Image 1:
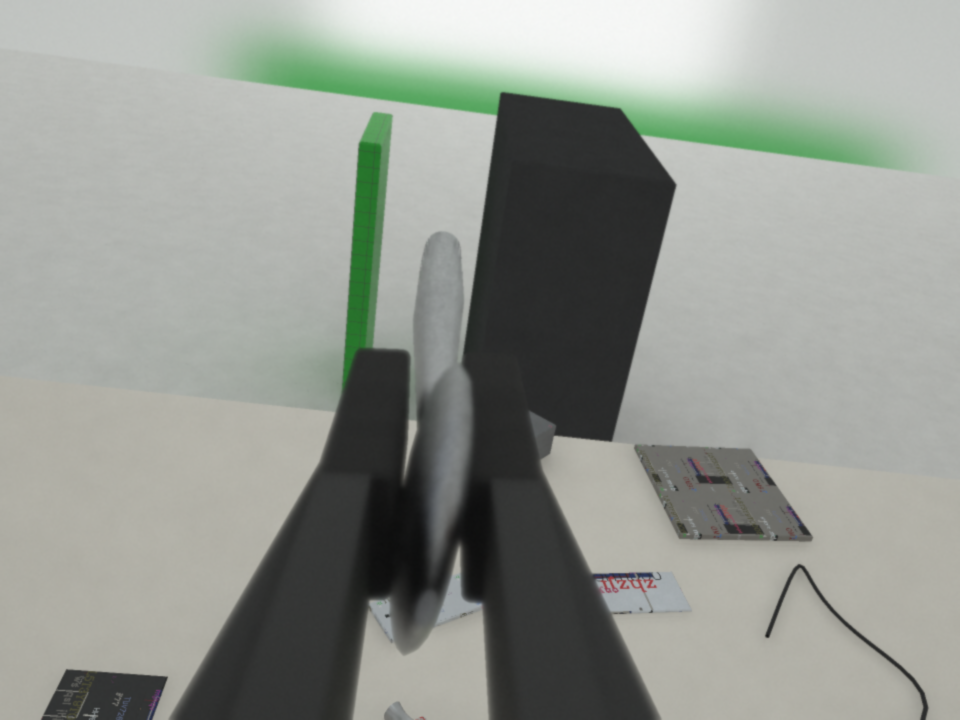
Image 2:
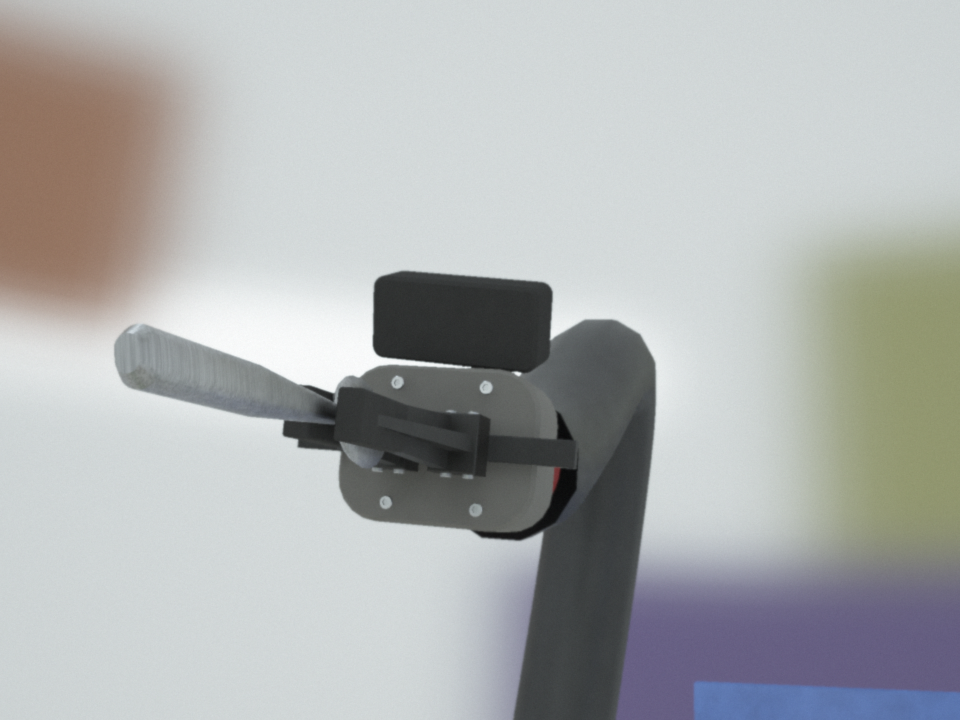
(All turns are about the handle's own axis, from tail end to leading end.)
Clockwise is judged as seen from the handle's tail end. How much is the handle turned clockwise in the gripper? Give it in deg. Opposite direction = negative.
12
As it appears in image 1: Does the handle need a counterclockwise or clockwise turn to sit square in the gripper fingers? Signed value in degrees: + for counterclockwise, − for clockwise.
12
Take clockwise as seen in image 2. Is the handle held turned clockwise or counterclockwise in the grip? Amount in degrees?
counterclockwise, 12 degrees
